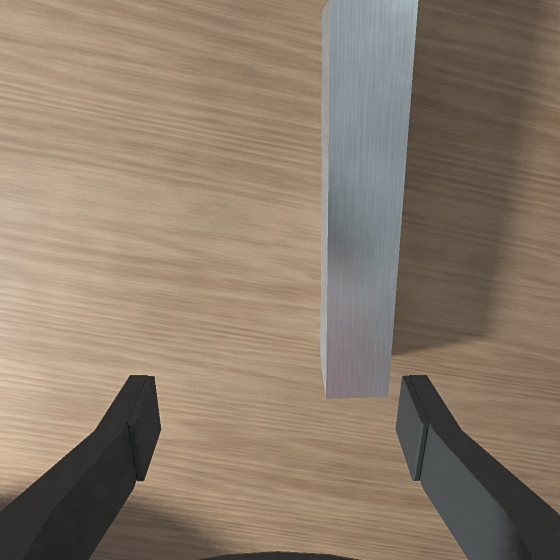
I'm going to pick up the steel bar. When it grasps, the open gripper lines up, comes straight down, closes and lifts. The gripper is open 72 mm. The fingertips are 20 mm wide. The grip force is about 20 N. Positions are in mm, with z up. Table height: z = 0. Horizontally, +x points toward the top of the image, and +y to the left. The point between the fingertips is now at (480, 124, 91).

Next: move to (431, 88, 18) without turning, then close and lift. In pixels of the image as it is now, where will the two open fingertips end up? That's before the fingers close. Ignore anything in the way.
(278, 388) and (426, 388)

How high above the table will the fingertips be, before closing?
18 mm

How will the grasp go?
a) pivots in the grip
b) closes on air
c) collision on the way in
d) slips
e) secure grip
a

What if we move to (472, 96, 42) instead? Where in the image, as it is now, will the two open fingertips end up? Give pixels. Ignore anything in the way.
(258, 342) and (437, 342)

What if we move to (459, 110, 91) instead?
(210, 456) and (436, 456)

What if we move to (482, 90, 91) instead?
(269, 397) and (510, 397)

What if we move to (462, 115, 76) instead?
(199, 417) and (408, 417)

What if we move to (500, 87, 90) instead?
(281, 346) and (534, 345)

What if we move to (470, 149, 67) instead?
(108, 384) and (310, 383)

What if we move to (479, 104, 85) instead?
(226, 395) and (456, 395)
